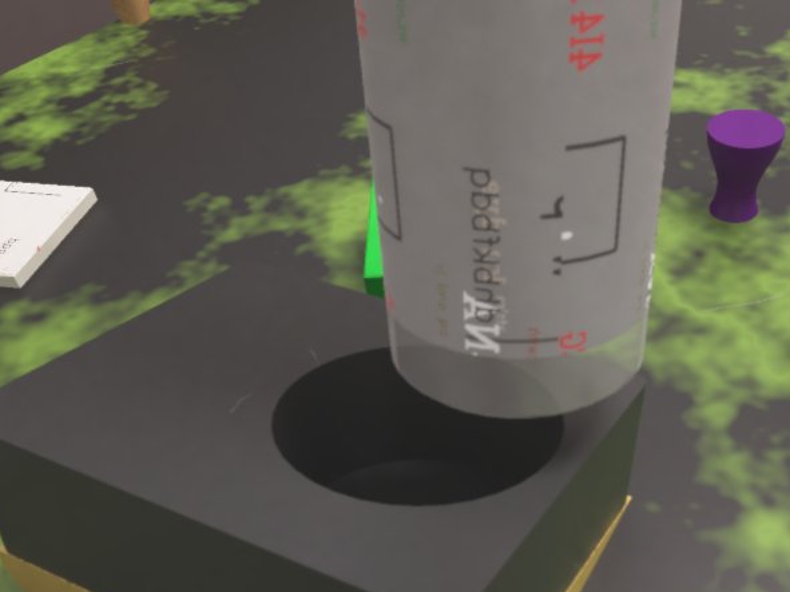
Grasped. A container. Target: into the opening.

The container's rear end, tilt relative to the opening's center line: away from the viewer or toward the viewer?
Toward

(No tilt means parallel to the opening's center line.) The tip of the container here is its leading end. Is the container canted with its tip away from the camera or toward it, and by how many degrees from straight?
Tip away from the camera, 2.1°

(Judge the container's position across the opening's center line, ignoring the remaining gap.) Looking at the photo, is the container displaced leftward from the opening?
No

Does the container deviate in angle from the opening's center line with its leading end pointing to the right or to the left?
Right

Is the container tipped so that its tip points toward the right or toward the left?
Its tip points toward the right.

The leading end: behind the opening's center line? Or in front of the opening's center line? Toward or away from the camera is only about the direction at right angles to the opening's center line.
Behind

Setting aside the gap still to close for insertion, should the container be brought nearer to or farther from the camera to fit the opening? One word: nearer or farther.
nearer

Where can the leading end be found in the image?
(517, 351)

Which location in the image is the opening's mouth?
(420, 416)

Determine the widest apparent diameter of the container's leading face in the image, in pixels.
231 px

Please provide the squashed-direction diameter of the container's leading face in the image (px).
122 px

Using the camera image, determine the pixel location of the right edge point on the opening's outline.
(563, 420)

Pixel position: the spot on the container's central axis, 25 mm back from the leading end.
(518, 239)

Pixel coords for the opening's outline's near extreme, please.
(411, 506)

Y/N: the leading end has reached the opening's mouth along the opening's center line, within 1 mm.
No

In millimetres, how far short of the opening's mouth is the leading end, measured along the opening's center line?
14.9 mm

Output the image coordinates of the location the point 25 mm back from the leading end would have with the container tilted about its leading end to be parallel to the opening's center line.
(525, 237)

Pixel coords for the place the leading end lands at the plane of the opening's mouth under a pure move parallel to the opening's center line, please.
(514, 410)
